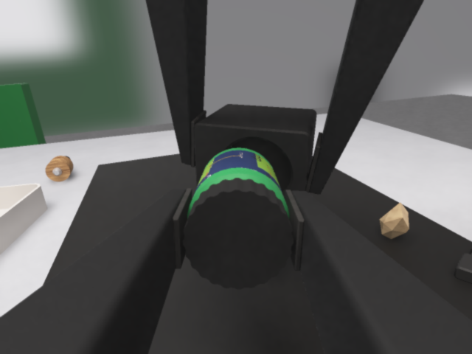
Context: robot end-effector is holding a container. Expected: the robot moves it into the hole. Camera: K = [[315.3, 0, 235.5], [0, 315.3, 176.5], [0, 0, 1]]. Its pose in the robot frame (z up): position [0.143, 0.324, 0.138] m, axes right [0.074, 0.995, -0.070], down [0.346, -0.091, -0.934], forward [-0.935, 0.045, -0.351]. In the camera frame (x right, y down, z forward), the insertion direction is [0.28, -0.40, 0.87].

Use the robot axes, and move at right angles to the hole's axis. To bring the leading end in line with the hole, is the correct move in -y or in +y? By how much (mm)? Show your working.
Move right ≈ 4.7 mm, along [0.35, 0.93, -0.09]
Move down in the image ≈ -0.2 mm, along [-0.07, -0.06, -1.00]
y: 4.7 × 0.93 + -0.2 × -0.06 = 4.4 mm
Answer: +y, 4.4 mm
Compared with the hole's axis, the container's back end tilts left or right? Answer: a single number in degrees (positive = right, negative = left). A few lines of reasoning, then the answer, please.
Leading end at (238, 183)
50 mm back along its center line: (238, 230)
If it were straight, that would be at (198, 243)
The difference has a component of 38.0 px right
At about 2.82 px/mm, that's 38.0 / 2.82 = 13.5 mm
Its back end leans asin(13.5 / 50) = 16° that way, so its leading end points left
Answer: 16
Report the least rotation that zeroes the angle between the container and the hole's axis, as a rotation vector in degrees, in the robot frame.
[2, 6, -16]
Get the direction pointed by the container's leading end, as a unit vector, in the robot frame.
[-0.99, 0.08, -0.06]
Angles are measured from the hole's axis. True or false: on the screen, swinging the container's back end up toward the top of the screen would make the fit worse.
True
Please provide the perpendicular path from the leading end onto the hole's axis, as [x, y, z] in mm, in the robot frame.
[1.7, 4.4, -0.2]
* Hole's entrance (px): (254, 173)
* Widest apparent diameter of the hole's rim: 72 px
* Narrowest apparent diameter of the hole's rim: 64 px
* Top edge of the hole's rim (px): (255, 139)
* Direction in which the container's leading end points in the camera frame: [0.01, -0.29, 0.96]
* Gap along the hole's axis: 13.2 mm
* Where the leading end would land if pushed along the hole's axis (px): (245, 173)
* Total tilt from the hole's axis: 17°
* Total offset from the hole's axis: 4.7 mm
